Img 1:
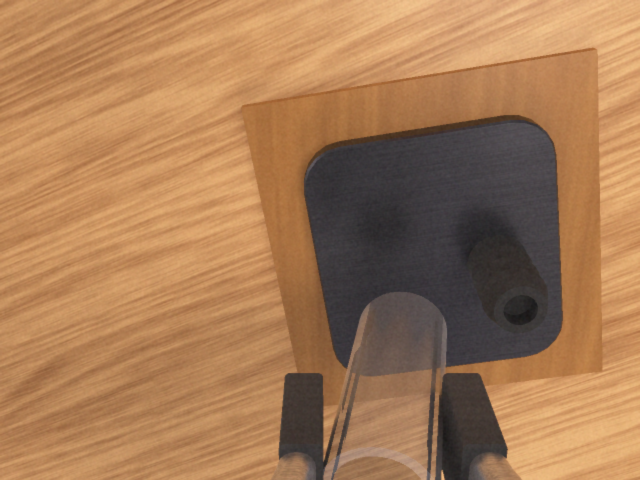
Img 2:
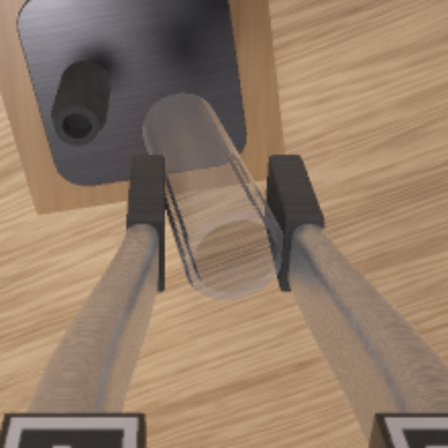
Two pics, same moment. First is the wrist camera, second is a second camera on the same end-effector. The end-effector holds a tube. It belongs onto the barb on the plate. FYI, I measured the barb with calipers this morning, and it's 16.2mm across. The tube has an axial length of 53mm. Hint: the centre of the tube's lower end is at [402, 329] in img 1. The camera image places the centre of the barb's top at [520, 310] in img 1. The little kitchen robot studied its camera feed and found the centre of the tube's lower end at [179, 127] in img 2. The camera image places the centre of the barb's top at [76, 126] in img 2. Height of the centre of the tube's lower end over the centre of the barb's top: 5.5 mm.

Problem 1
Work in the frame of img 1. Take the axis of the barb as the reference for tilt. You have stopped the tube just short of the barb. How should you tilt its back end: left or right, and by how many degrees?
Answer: Right, 9°
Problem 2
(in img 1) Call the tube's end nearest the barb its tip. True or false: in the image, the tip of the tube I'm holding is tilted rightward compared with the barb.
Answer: True
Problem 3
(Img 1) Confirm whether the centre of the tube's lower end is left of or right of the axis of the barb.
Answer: Left
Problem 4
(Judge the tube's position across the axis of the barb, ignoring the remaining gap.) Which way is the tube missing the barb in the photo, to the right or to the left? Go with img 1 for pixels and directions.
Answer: It's missing it to the left.
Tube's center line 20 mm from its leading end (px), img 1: [395, 380]
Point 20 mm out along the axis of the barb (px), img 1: [543, 356]
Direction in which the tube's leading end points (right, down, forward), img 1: [0.18, -0.41, 0.89]
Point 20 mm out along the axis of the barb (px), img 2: [68, 166]
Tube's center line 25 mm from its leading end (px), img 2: [201, 177]
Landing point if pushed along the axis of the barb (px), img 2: [178, 117]
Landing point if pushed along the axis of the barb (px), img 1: [400, 318]
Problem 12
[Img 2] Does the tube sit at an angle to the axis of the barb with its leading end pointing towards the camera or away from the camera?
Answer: Away
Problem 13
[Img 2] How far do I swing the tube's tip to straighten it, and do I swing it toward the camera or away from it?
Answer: 2°, toward the camera
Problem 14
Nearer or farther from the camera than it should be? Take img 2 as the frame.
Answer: nearer
